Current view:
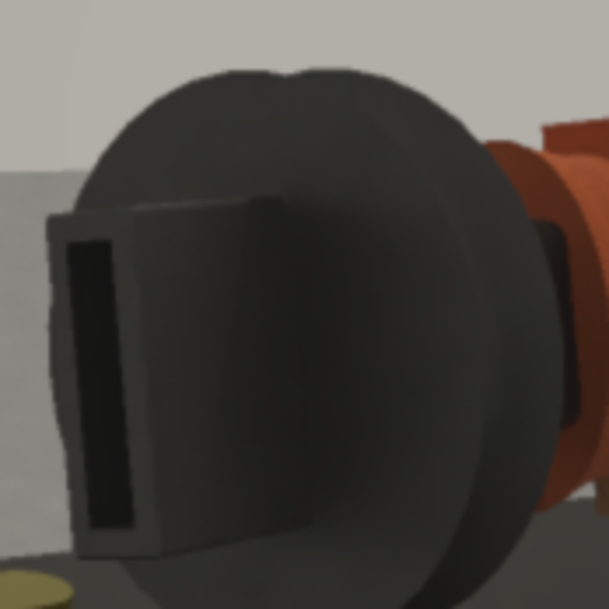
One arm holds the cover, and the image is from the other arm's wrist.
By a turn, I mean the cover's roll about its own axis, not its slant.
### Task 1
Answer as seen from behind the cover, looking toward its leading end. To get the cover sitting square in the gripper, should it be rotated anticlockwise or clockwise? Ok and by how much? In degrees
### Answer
anticlockwise, 17°

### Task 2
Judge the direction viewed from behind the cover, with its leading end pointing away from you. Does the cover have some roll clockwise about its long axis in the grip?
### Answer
yes

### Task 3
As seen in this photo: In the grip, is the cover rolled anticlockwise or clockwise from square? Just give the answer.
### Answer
anticlockwise
